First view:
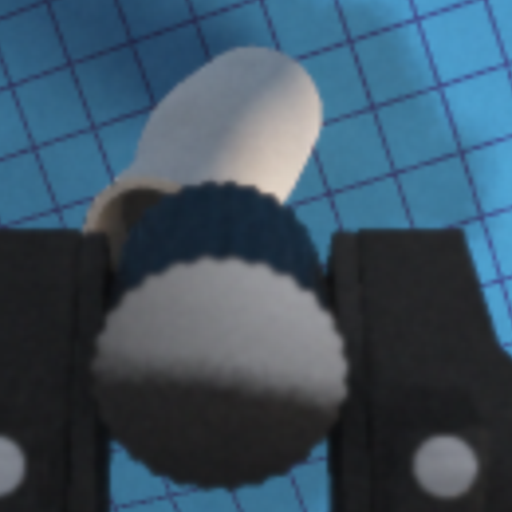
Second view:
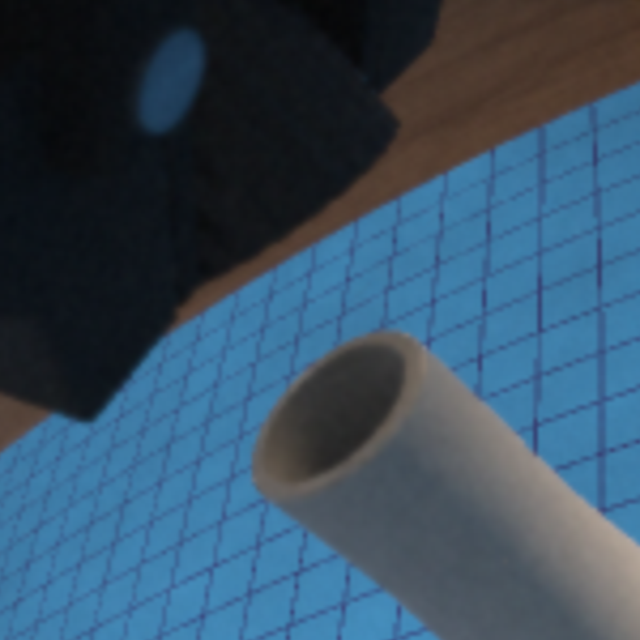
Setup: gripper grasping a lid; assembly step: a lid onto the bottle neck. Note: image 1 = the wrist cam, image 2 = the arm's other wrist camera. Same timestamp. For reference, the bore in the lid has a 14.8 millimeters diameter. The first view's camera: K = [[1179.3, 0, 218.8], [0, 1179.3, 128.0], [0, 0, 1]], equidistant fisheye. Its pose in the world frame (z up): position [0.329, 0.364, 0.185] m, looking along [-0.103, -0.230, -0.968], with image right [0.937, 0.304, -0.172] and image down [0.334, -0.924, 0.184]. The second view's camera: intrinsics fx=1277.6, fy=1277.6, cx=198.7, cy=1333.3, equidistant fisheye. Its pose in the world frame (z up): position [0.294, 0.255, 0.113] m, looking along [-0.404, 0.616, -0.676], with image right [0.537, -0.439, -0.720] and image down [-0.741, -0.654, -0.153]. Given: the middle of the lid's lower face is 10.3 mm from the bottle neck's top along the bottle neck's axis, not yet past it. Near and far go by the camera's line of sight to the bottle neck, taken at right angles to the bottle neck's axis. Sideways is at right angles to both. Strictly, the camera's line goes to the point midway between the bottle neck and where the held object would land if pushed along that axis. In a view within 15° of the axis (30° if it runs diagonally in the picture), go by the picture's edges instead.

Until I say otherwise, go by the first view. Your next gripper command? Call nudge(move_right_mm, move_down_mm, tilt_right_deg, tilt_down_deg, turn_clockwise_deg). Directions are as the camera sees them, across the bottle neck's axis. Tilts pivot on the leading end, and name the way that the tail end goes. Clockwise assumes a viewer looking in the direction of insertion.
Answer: nudge(-9.1, -0.1, -10, 0, 0)
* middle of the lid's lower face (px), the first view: [219, 278]
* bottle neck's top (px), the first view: [147, 241]
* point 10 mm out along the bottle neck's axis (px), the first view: [122, 271]
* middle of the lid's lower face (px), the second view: [265, 202]
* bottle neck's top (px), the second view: [331, 411]
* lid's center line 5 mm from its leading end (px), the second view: [208, 143]
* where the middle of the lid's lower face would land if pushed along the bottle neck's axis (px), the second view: [385, 303]
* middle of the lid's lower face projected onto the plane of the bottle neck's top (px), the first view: [237, 246]
